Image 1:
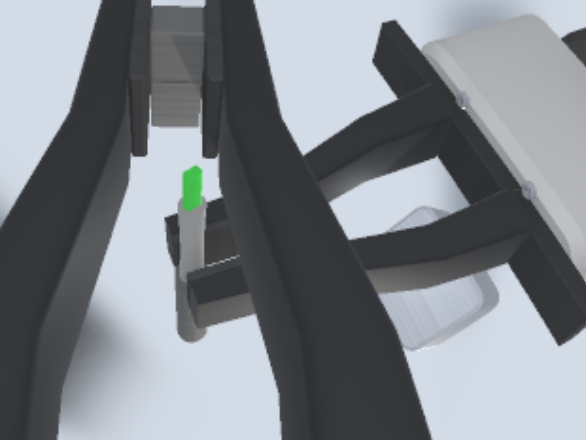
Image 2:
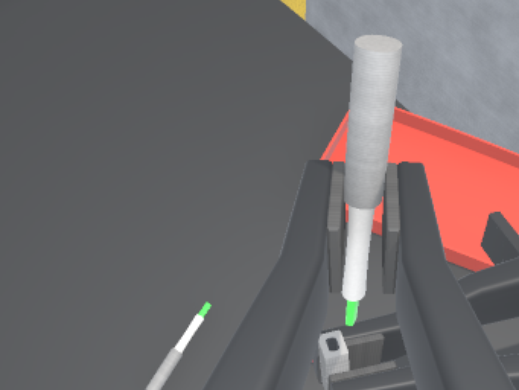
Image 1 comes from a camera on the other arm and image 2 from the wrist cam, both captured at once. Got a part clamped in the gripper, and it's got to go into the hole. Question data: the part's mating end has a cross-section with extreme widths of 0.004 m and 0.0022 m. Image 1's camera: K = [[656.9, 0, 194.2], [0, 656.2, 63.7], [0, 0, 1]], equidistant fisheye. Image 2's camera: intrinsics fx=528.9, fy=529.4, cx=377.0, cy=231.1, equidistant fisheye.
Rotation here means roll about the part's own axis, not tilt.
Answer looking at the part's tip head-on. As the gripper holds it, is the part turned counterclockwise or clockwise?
counterclockwise
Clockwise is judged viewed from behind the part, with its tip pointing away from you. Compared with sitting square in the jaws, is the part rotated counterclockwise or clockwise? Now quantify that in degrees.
18 degrees clockwise
